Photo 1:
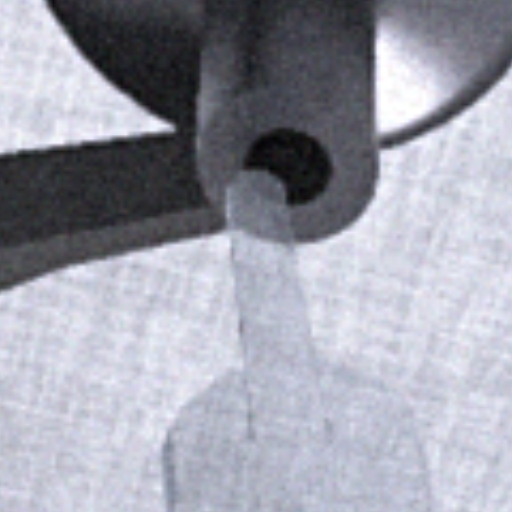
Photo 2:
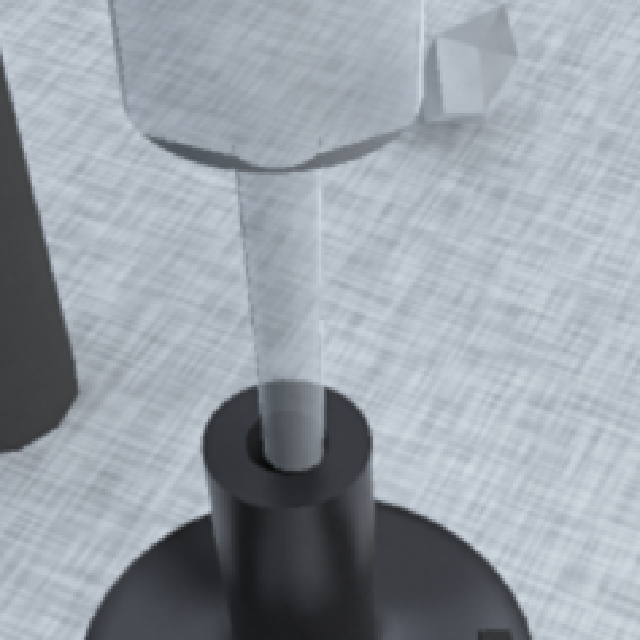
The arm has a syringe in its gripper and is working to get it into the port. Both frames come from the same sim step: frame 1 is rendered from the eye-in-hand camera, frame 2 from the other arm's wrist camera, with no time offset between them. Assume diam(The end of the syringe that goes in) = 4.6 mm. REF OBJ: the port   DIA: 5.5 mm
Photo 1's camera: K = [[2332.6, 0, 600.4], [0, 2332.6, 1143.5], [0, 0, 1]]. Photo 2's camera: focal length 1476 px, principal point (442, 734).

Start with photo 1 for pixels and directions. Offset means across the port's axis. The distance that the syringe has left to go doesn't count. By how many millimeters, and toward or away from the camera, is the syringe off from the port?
1 mm away from the camera.

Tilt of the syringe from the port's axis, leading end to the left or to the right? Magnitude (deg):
Left, 6°

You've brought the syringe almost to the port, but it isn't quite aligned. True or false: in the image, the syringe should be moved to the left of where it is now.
False
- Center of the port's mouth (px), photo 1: (288, 167)
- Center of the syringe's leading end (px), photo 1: (255, 196)
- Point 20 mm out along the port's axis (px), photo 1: (284, 384)
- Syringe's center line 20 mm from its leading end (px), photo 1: (287, 413)
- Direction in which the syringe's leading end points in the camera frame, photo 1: [-0.17, -0.84, 0.52]
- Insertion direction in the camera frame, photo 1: [-0.06, -0.85, 0.53]
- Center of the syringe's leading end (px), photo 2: (294, 451)
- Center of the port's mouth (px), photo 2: (286, 442)
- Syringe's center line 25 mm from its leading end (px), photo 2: (272, 80)
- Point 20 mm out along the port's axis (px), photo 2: (263, 192)
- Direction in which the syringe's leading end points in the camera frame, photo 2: [-0.03, 0.60, 0.80]
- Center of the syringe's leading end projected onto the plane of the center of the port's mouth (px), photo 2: (295, 467)
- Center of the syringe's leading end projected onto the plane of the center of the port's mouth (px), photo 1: (255, 180)
